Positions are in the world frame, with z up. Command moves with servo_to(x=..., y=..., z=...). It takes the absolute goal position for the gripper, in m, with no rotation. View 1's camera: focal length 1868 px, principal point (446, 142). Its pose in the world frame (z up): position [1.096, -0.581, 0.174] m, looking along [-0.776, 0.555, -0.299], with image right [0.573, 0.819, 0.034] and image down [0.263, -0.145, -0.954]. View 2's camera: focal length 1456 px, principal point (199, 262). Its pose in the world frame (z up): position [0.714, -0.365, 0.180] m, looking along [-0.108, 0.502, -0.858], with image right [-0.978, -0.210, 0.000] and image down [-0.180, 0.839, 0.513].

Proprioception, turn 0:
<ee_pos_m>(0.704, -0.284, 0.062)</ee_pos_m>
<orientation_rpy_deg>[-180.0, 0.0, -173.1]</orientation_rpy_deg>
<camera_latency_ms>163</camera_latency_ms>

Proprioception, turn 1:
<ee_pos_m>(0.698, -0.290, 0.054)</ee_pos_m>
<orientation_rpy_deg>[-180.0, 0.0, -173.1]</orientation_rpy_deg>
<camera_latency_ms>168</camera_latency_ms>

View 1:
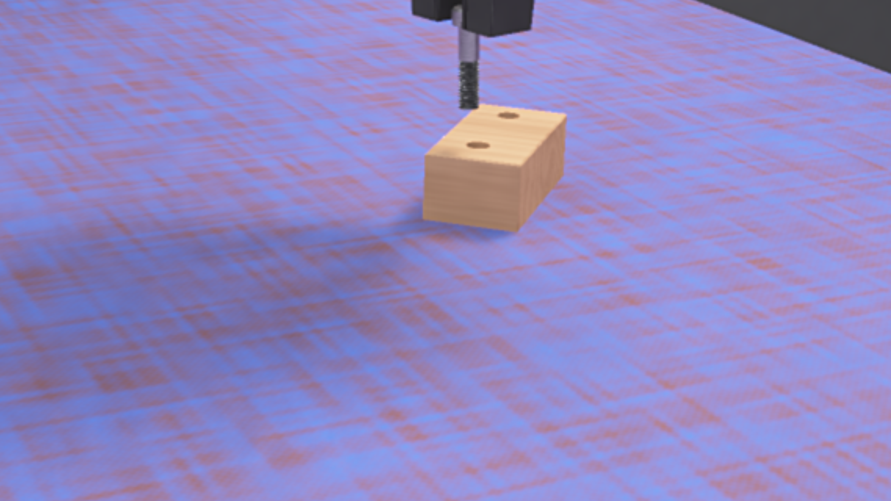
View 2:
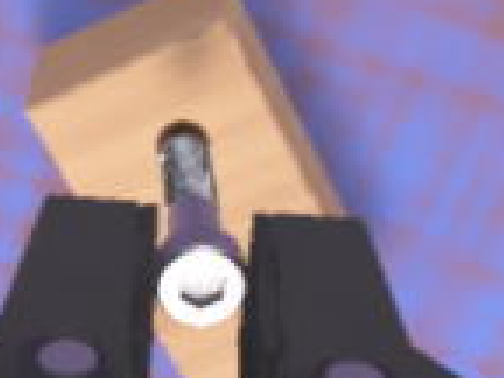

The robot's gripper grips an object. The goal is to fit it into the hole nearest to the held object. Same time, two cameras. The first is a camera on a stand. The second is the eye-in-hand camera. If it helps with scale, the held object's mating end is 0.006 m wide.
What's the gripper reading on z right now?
0.054 m

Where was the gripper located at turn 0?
(0.704, -0.284, 0.062)

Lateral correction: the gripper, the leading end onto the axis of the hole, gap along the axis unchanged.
servo_to(x=0.698, y=-0.286, z=0.054)

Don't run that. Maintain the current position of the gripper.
servo_to(x=0.698, y=-0.290, z=0.054)
